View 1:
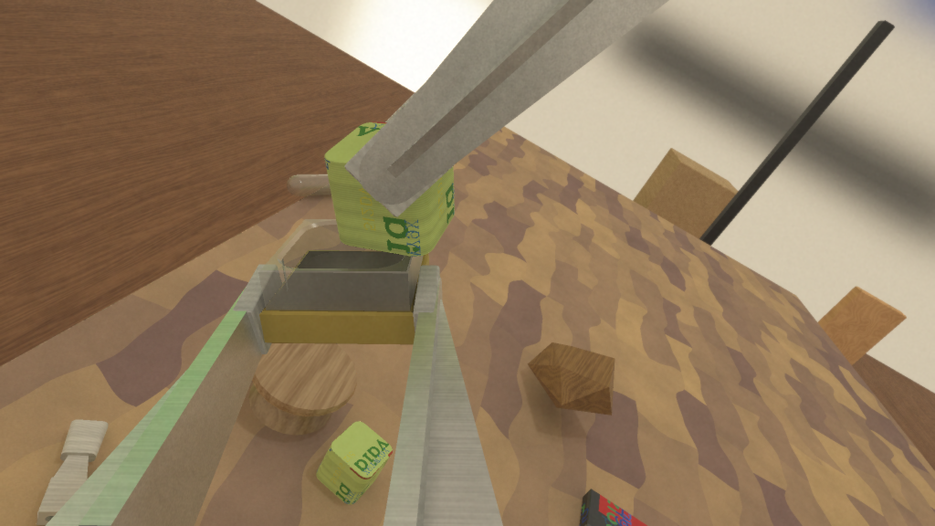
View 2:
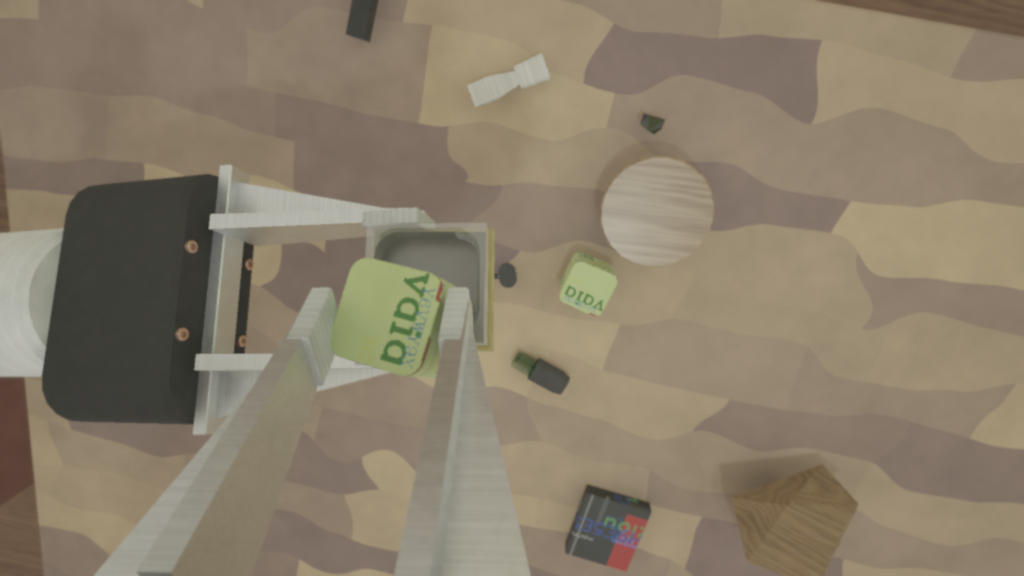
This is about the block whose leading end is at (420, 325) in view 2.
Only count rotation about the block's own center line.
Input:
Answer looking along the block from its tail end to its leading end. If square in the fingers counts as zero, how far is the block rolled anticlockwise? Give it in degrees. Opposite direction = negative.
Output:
-16
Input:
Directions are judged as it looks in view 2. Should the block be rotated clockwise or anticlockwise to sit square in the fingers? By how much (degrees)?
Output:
16° anticlockwise
